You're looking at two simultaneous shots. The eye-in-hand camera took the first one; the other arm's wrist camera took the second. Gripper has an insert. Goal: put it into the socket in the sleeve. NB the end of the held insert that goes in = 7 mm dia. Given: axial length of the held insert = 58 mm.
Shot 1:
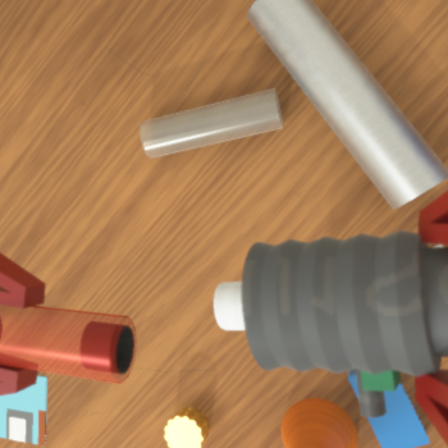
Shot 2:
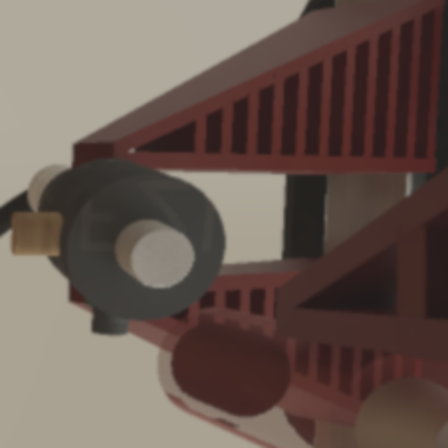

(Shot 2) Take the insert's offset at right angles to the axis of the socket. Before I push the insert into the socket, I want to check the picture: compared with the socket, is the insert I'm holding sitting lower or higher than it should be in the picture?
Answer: higher
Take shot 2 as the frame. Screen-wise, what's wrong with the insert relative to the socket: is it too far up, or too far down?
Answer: It's too far up on the screen.
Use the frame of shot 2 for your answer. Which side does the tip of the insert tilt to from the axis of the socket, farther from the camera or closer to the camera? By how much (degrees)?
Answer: 6° closer
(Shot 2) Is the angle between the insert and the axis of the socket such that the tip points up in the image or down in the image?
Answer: Down
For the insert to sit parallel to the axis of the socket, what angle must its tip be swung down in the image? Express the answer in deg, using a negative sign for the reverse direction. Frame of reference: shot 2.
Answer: -9
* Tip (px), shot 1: x=223, y=306
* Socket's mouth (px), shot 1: x=125, y=349
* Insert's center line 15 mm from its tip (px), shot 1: x=327, y=303
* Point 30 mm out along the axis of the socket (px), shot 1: x=318, y=376
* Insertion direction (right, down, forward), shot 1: [-0.89, -0.02, 0.46]
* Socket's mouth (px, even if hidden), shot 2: x=211, y=362
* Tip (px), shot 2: x=162, y=258
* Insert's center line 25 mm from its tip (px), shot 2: x=106, y=223
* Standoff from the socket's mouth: 16.7 mm
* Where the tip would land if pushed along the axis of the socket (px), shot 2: x=241, y=270
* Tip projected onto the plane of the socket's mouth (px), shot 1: x=120, y=296
